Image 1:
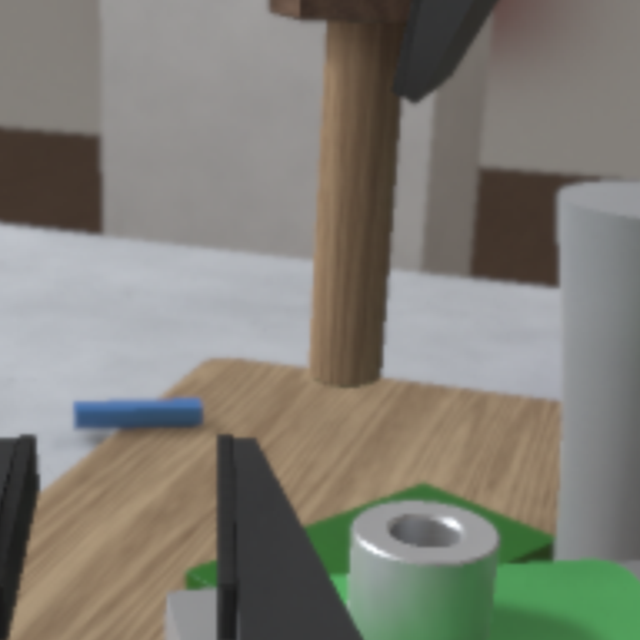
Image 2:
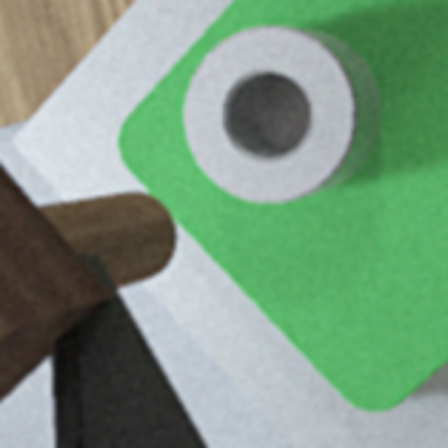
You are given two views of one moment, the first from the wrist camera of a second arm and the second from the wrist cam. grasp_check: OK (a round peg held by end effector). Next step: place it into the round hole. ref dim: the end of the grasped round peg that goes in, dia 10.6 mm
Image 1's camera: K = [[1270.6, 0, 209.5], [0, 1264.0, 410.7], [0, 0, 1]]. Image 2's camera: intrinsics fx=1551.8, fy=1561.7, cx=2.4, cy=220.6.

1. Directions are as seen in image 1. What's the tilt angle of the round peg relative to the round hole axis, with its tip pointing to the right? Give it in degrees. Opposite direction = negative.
0
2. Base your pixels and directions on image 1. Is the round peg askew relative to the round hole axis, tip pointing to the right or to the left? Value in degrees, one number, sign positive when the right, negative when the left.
0
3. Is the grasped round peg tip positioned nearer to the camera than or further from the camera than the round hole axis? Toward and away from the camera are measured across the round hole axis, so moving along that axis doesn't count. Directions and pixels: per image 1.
Nearer
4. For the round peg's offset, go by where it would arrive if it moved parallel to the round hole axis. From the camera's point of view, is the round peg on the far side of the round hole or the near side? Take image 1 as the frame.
The near side
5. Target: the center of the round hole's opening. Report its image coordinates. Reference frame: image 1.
(425, 530)
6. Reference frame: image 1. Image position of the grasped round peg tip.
(344, 377)
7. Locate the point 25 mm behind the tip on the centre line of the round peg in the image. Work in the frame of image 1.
(355, 205)
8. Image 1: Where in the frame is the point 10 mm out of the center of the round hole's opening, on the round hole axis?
(430, 471)
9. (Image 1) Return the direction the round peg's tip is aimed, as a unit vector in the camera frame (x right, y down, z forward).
[-0.02, 0.94, 0.34]
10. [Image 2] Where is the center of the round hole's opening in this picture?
(267, 114)
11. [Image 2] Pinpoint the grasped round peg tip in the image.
(135, 236)
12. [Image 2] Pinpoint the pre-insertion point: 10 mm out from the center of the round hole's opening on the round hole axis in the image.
(247, 116)
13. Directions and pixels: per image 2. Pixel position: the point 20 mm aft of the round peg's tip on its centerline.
(71, 251)
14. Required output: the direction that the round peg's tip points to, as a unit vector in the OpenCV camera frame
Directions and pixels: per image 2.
[0.41, -0.07, 0.91]
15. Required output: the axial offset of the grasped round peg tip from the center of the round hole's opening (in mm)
27.1 mm
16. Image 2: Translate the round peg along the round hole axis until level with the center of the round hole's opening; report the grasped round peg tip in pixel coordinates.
(204, 217)
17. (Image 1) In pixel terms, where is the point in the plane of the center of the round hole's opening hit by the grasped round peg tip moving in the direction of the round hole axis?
(334, 545)
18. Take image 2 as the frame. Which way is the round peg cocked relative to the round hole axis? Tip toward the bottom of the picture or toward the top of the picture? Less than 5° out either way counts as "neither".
neither
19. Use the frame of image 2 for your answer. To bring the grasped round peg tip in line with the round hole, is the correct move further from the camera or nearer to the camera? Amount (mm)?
Nearer, 10.9 mm
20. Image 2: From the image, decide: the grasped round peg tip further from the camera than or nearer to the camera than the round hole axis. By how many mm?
Further, 10.9 mm
